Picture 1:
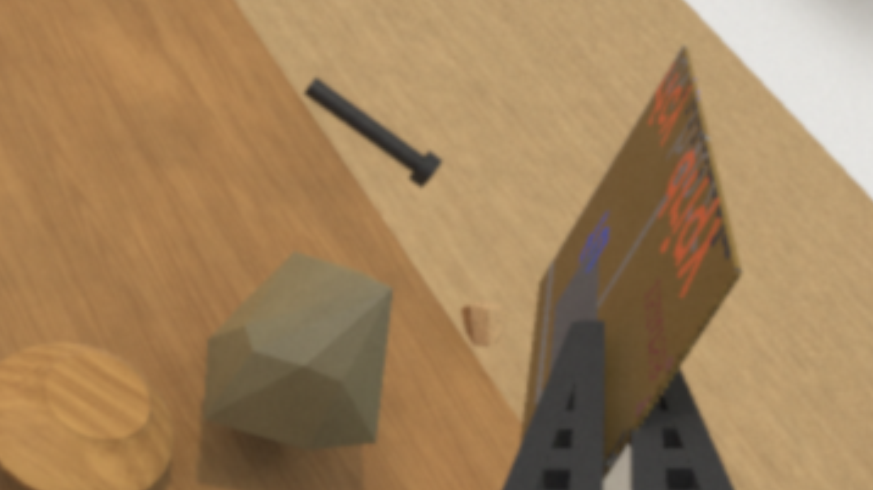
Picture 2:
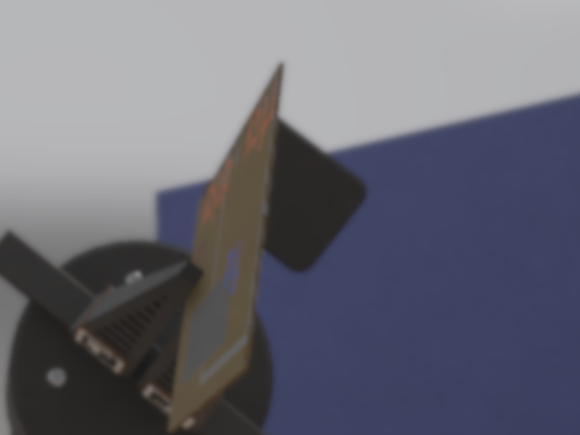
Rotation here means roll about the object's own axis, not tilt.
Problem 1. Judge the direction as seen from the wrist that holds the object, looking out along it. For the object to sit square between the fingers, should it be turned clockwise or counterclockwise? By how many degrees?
counterclockwise, 29°

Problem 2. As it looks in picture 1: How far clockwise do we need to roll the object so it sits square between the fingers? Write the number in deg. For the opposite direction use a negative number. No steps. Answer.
-29

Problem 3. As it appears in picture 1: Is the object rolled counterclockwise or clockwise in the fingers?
clockwise
